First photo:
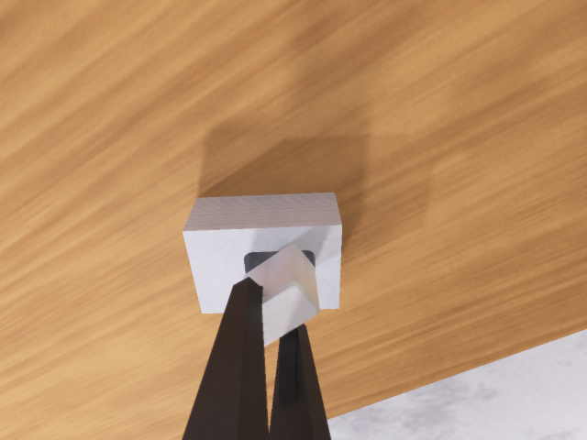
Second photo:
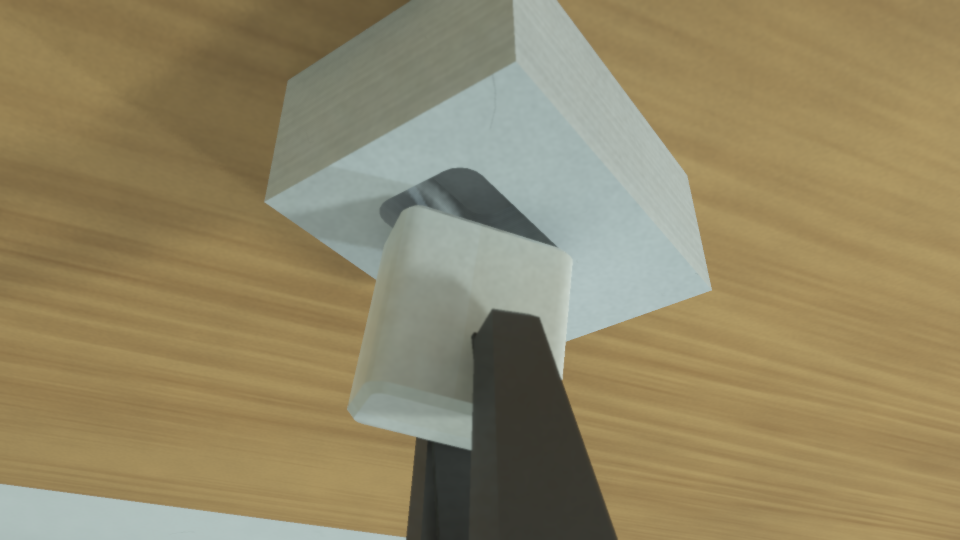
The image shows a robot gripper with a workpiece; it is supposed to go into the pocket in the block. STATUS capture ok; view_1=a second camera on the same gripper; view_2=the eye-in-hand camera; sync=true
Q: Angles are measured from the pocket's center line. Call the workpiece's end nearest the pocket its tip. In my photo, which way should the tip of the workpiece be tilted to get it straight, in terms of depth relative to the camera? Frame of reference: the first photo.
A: Toward the camera
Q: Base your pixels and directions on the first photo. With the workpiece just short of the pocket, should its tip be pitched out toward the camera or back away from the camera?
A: Out toward the camera
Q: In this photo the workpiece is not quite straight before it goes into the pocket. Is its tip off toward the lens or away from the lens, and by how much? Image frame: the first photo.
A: Away from the lens, 10°
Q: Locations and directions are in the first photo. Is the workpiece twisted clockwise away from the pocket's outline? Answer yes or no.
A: No
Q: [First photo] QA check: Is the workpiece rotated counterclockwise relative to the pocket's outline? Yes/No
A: Yes
